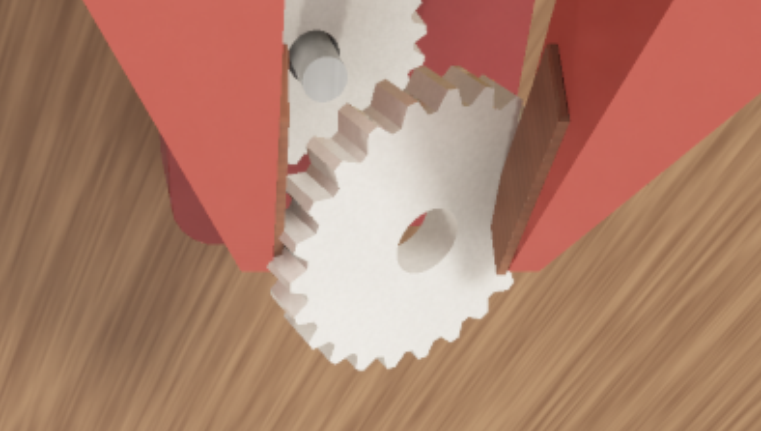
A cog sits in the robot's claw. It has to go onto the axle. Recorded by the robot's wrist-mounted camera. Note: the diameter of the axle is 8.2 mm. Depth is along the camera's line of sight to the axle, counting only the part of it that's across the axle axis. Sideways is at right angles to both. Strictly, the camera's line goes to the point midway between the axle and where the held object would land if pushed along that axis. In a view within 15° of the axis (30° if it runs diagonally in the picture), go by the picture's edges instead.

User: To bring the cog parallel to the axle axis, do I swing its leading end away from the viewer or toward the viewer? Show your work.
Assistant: Leading end at [398, 216]
10 mm back along its center line: [439, 251]
If it were straight, that would be at [418, 255]
The difference has a component of 9.1 px away from the viewer
At about 5.91 px/mm, that's 9.1 / 5.91 = 1.5 mm
Its rear end leans asin(1.5 / 10) = 9° that way, so its leading end points toward the viewer
Answer: Away
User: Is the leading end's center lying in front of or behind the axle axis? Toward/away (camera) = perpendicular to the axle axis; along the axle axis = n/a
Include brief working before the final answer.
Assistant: Leading end at [398, 216], axle at [325, 79]
Gap along the axis ≈ 48.6 mm
Pushed straight on, it lands at [325, 73]
Its miss has a component of 5.2 px toward the viewer
Scale that way ≈ 5.28 px/mm
Offset = 5.2 / 5.28 = 1.0 mm
Answer: In front
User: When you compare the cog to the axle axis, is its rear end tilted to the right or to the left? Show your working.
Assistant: Leading end at [398, 216]
10 mm back along its center line: [439, 251]
If it were straight, that would be at [418, 255]
The difference has a component of 20.3 px to the right
At about 7.67 px/mm, that's 20.3 / 7.67 = 2.6 mm
Its rear end leans asin(2.6 / 10) = 15° that way, so its leading end points to the left
Answer: Right
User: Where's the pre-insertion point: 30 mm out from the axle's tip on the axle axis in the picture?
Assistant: [366, 160]
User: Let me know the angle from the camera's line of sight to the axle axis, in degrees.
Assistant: 27°
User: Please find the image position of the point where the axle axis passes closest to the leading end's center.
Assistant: [397, 223]
